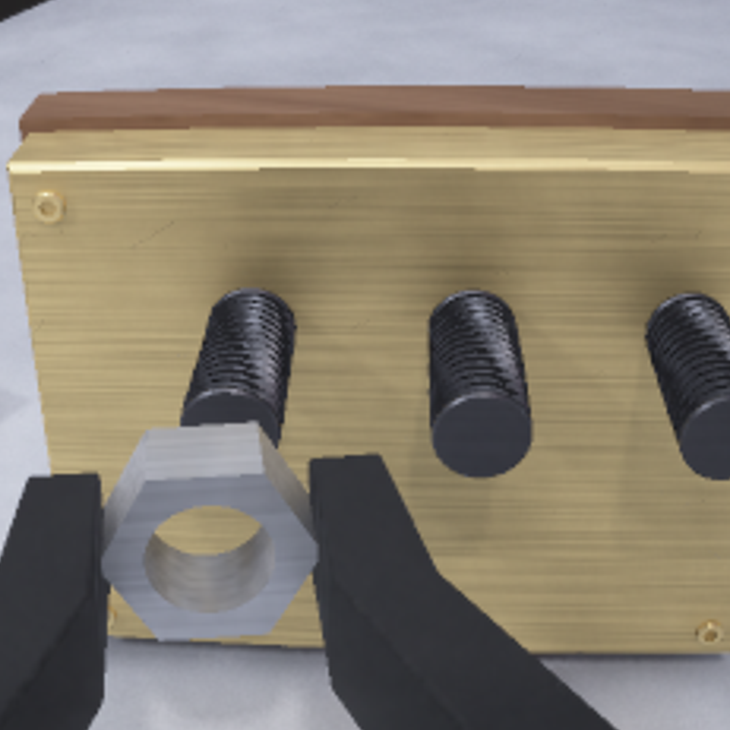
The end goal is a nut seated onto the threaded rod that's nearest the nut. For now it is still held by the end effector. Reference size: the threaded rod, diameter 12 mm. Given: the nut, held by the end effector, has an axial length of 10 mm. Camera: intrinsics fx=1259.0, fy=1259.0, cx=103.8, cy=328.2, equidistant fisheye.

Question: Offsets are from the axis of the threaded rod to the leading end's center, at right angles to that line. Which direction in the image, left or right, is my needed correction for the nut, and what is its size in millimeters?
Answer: Right, 0.6 mm
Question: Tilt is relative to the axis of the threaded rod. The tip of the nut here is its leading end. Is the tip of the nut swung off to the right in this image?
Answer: No.
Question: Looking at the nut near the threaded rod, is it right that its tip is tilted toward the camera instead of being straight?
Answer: No
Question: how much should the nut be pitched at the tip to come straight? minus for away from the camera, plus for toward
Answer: +6°
